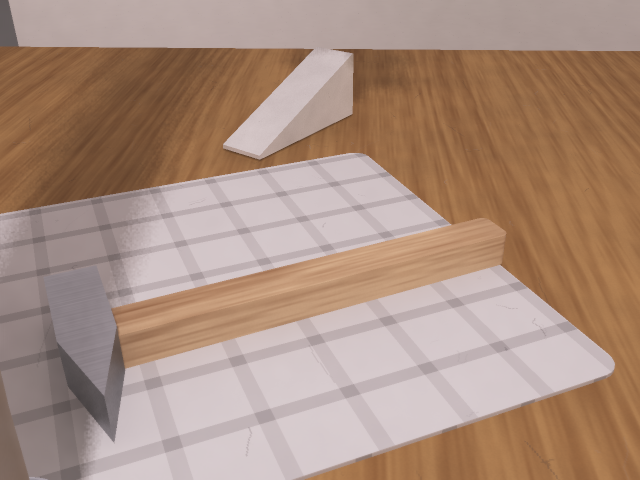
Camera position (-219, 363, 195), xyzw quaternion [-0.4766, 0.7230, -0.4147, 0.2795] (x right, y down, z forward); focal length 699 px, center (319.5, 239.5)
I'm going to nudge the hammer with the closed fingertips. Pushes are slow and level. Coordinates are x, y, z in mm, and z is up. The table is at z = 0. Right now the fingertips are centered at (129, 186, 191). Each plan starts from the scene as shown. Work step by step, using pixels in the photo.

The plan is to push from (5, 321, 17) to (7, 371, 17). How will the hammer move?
Center of mass: (120, 328)
Path: (203, 345) to (74, 376)
Looking along the push, its line passes 33 mm left of the center of mass.
Pushing on the left turns it clockwise.
Answer: It slides, and turns clockwise by about 20° (seen from above).

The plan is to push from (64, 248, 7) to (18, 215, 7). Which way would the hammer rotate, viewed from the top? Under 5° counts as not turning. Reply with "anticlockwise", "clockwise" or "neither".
Center of mass: (120, 328)
Path: (315, 259) to (416, 290)
Looking along the push, its line passes 97 mm left of the center of mass.
Pushing on the left turns it clockwise.
Answer: clockwise

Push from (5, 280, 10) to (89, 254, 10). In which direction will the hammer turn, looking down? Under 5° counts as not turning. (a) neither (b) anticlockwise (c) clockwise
Center of mass: (120, 328)
Path: (298, 335) to (285, 234)
Looking along the push, its line passes 76 mm right of the center of mass.
Pushing on the right turns it counterclockwise.
Answer: b
